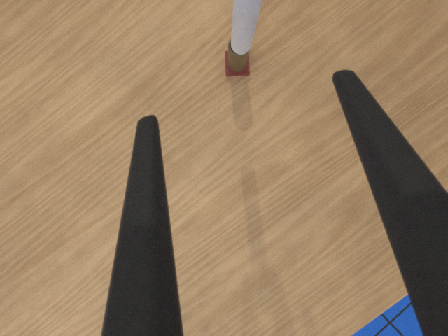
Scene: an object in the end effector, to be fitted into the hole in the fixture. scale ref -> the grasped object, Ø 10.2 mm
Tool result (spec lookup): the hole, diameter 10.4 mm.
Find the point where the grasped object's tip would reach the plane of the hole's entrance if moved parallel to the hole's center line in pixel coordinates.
x=239, y=59

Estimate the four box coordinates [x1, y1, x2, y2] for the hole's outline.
[230, 36, 248, 54]

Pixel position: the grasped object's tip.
x=240, y=44

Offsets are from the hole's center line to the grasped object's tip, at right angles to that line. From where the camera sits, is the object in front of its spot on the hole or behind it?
in front

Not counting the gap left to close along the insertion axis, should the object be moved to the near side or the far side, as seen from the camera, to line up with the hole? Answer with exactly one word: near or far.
far

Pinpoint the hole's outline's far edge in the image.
x=240, y=36

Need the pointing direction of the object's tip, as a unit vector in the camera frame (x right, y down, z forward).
[0.00, -0.05, 1.00]

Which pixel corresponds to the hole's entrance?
x=239, y=45

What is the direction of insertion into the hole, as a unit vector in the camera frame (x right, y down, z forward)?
[0.01, -0.05, 1.00]

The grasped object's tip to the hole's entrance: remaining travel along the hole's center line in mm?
28.4 mm

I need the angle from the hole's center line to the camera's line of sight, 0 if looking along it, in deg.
17 degrees

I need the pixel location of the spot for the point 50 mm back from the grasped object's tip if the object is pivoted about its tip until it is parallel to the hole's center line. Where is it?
x=246, y=0
